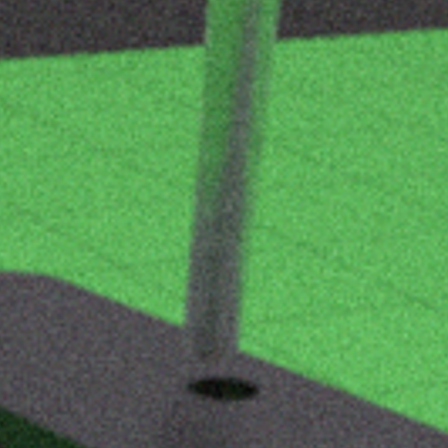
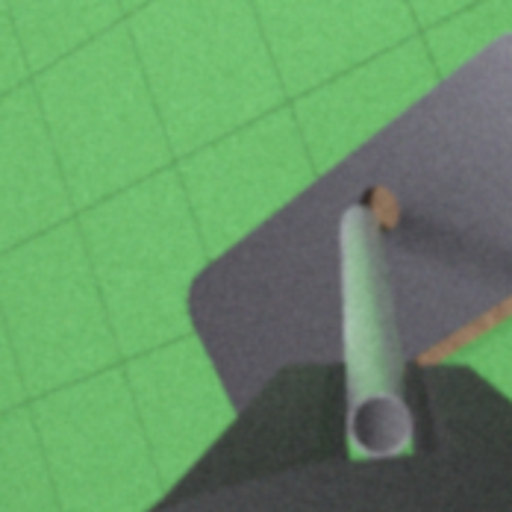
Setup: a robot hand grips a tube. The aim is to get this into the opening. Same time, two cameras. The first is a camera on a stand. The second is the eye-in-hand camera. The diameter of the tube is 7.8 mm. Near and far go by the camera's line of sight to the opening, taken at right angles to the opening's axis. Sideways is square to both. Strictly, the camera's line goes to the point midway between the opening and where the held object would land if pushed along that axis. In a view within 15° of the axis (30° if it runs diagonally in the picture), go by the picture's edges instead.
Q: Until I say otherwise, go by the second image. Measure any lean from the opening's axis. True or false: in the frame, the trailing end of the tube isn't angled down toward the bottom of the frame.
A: False
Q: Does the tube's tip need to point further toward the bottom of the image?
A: Yes
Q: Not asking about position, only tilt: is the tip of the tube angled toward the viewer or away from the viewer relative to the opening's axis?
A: away
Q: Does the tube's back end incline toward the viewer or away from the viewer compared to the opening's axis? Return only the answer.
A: toward
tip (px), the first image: (211, 338)
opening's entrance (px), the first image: (223, 388)
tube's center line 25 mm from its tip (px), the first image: (223, 215)
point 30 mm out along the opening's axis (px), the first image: (234, 167)
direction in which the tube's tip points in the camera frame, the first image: [-0.06, 0.53, 0.85]
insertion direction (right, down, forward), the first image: [-0.05, 0.92, 0.39]
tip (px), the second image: (360, 224)
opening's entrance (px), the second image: (378, 209)
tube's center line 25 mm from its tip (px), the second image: (363, 258)
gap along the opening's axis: 6.9 mm
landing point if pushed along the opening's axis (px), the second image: (378, 218)
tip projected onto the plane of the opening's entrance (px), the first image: (208, 388)
